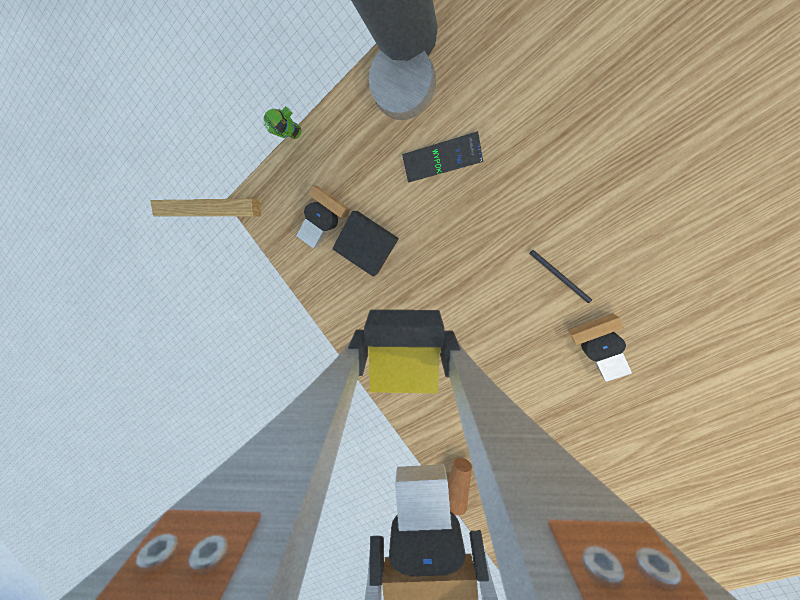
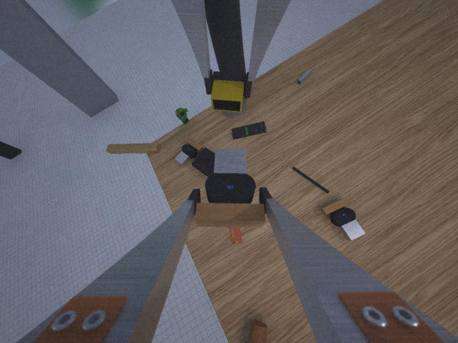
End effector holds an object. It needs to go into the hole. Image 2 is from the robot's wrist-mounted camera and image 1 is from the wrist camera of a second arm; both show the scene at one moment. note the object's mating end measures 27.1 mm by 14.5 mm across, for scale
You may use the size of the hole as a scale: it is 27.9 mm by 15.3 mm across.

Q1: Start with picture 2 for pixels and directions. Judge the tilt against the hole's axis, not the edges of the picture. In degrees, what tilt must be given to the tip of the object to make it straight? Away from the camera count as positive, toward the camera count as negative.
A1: -14.5°
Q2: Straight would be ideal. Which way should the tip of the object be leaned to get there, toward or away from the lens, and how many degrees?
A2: Toward the lens, 14.5°
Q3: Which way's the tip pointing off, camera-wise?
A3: Away from the camera.
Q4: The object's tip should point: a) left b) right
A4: b
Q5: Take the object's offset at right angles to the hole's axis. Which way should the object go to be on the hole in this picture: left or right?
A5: left
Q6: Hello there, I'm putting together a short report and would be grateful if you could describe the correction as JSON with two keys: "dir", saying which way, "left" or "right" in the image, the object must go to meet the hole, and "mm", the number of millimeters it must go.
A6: {"dir": "left", "mm": 9.3}
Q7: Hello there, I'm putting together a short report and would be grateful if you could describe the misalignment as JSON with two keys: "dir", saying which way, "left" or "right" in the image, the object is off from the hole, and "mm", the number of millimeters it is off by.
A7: {"dir": "right", "mm": 9.3}
